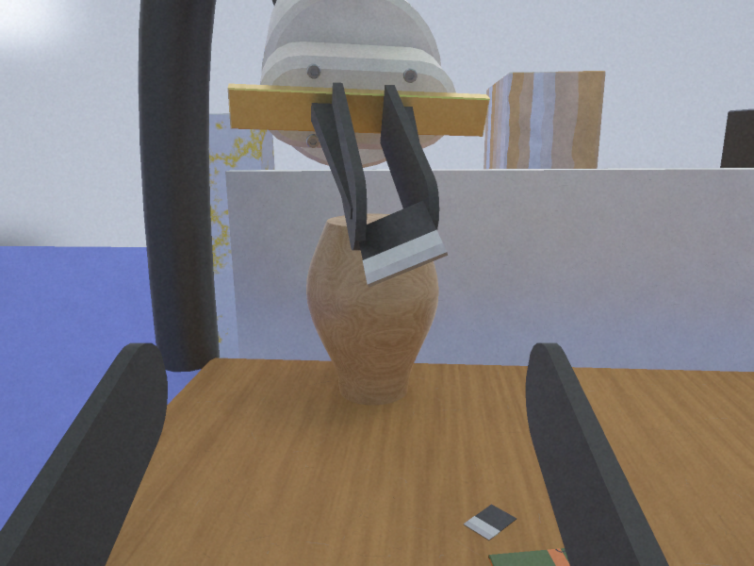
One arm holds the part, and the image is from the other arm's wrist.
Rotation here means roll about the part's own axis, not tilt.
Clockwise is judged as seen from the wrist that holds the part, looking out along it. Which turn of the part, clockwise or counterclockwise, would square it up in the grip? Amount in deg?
counterclockwise, 26°

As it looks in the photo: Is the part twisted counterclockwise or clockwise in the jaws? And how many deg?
counterclockwise, 26°

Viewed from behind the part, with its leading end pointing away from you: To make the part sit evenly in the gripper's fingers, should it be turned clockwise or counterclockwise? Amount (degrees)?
counterclockwise, 26°

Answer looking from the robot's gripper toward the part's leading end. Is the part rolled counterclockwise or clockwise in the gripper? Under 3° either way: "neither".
clockwise
